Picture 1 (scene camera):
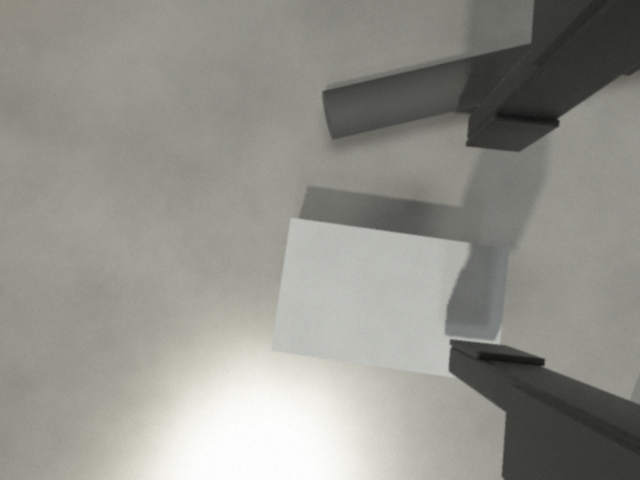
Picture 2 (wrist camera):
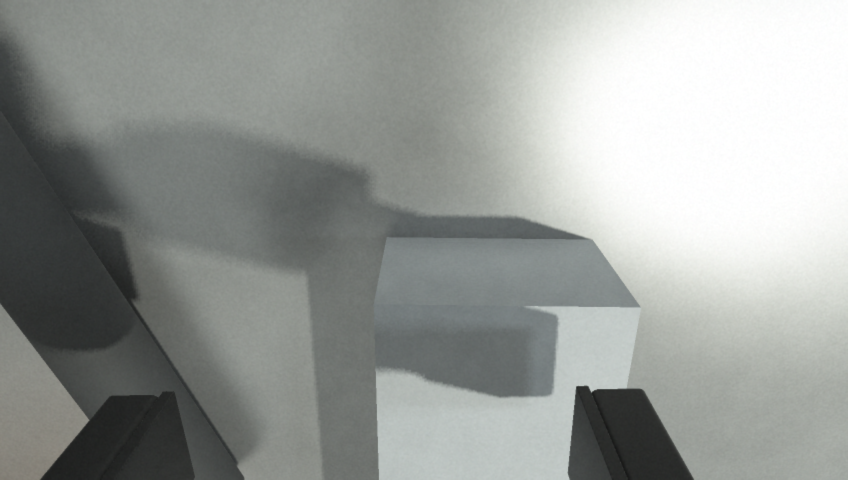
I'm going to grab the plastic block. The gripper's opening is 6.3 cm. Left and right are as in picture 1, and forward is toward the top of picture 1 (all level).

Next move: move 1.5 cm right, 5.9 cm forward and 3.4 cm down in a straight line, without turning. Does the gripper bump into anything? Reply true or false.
true
